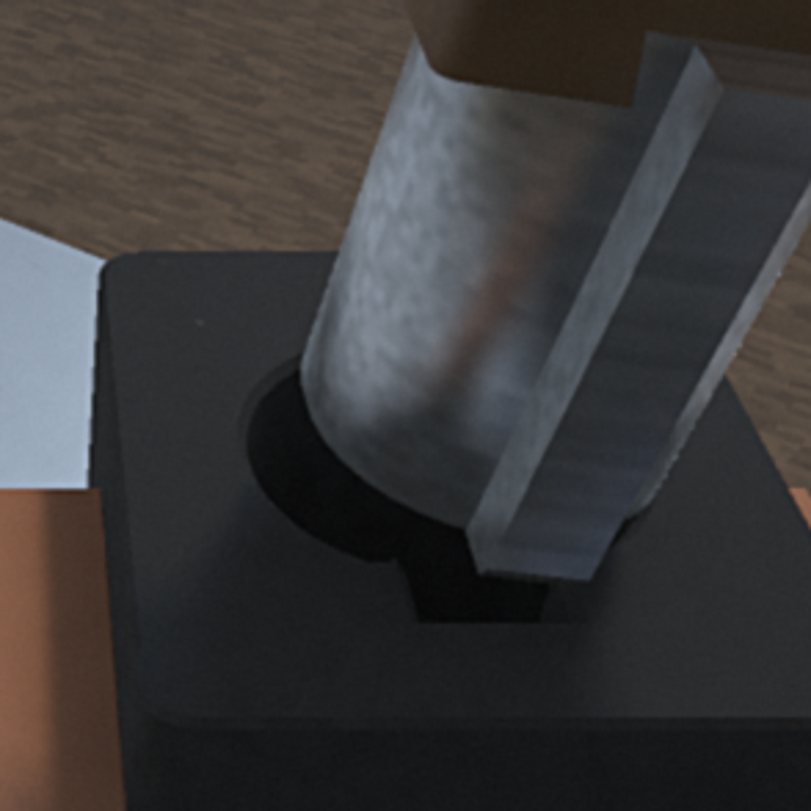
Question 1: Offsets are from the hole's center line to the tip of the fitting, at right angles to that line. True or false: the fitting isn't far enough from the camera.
True
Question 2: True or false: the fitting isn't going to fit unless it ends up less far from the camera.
False
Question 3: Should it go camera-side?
No.
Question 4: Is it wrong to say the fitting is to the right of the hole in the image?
No
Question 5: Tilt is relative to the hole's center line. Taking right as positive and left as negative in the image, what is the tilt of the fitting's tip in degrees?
-9°
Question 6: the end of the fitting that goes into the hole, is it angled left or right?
left
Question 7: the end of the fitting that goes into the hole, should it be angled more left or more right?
right
